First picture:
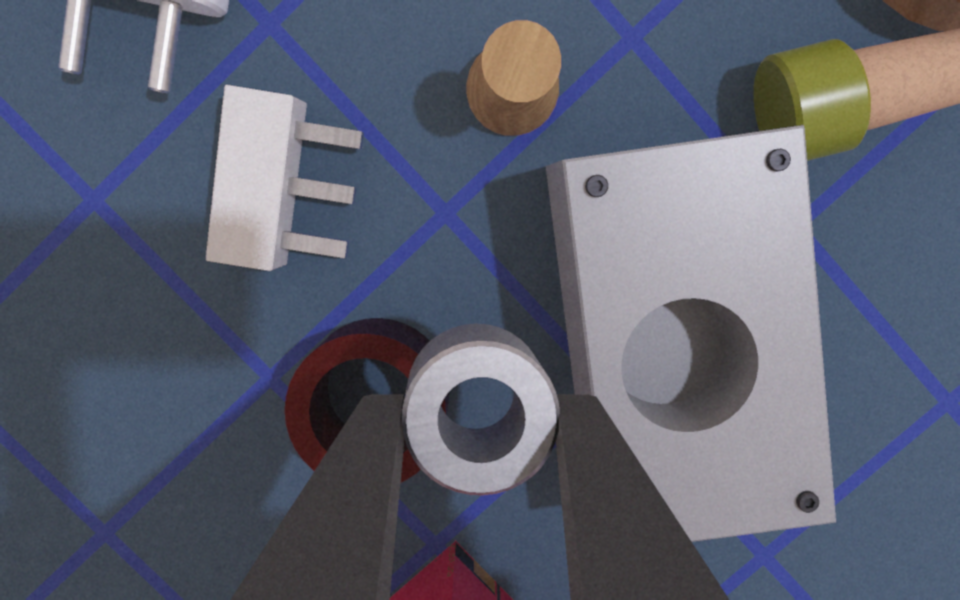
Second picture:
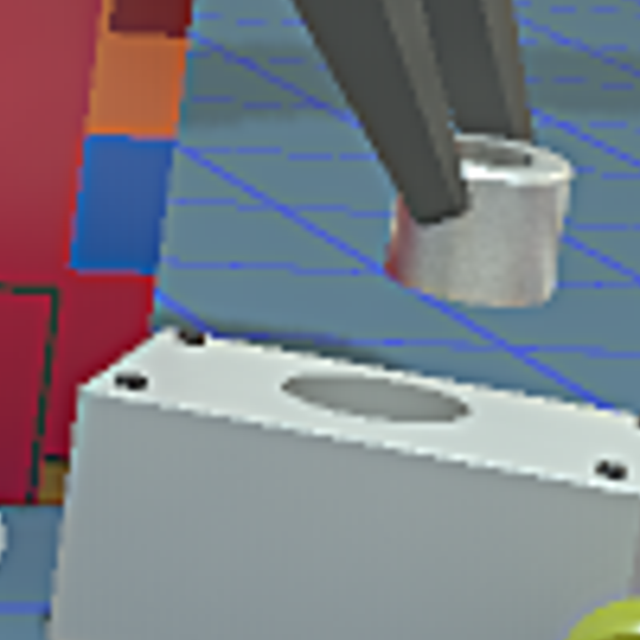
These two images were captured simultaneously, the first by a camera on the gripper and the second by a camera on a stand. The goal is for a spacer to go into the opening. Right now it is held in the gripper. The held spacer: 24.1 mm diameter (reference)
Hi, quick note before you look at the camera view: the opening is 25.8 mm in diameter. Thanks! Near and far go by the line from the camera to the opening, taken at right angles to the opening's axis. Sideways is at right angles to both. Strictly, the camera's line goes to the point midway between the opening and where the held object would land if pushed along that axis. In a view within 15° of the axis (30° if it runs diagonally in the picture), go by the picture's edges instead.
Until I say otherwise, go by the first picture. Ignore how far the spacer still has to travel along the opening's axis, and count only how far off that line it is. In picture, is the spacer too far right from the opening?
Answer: No
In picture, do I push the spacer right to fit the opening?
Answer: Yes
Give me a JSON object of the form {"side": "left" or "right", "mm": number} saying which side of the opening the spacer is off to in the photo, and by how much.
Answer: {"side": "left", "mm": 36}
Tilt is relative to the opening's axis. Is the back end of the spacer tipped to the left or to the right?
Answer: right
